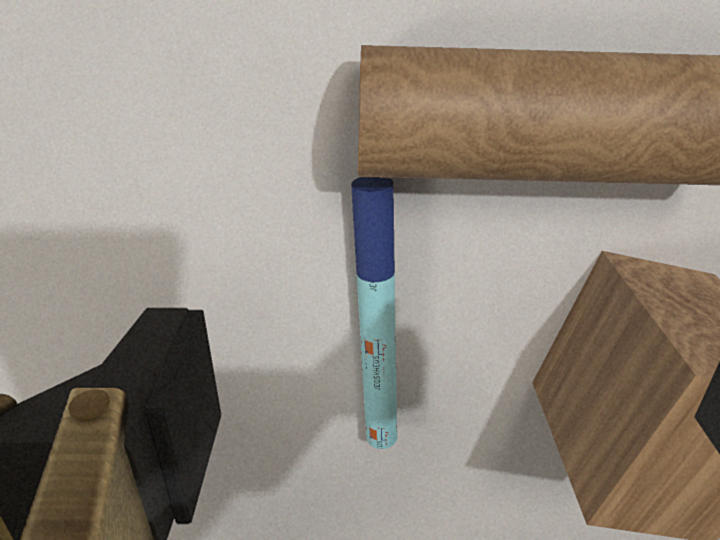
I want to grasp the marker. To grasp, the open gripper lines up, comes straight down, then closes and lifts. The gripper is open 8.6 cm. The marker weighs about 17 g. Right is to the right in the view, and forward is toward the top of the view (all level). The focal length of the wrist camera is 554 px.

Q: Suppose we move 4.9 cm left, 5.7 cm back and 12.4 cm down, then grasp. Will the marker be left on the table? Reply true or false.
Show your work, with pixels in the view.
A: Open fingertips: (180, 269) and (387, 270)
Their height above the table: 1.0 cm
Way in: a finger hits the marker at (388, 299).
Answer: true
